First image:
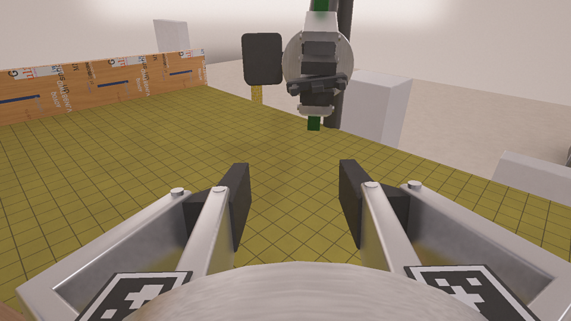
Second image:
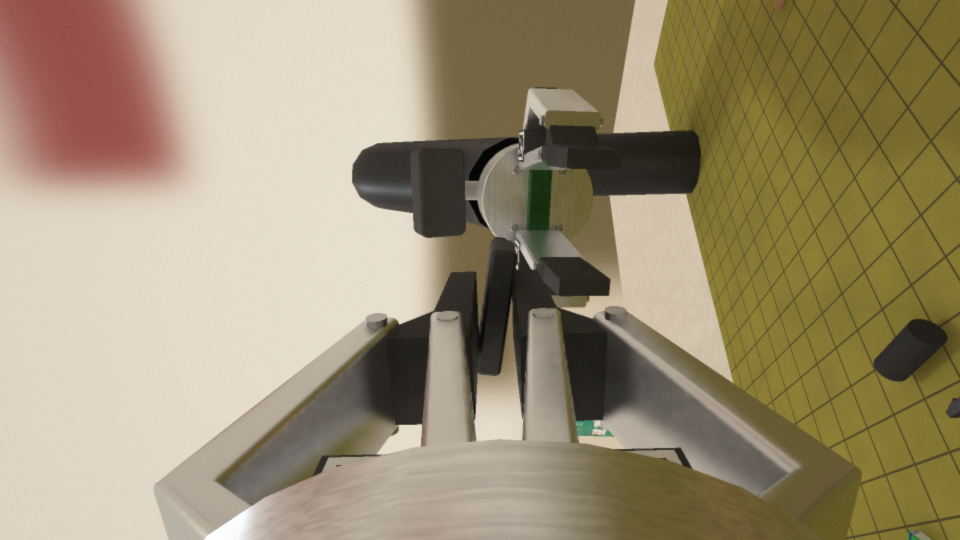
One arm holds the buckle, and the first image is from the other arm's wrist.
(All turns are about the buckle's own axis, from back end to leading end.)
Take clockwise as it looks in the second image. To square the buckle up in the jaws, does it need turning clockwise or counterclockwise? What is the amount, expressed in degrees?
9° counterclockwise
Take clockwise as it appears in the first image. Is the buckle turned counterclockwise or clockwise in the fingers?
Counterclockwise
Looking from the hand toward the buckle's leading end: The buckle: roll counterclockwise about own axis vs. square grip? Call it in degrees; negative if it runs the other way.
-9
